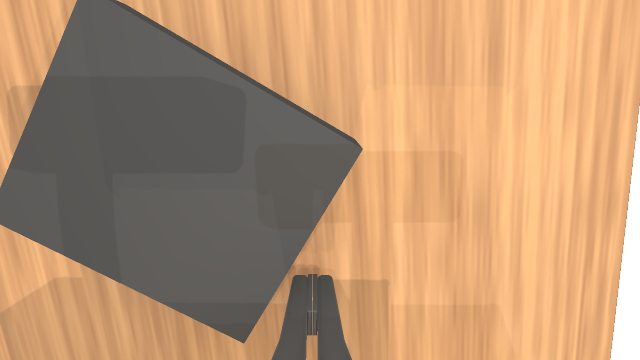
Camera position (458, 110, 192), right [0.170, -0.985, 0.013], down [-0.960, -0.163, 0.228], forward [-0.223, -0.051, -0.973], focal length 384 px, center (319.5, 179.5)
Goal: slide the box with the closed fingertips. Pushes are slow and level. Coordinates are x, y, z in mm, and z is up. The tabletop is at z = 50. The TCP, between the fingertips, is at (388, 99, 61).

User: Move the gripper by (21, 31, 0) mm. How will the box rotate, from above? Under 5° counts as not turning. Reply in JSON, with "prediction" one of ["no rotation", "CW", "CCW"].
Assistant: {"prediction": "no rotation"}

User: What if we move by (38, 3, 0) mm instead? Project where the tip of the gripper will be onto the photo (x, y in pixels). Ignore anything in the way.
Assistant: (322, 185)
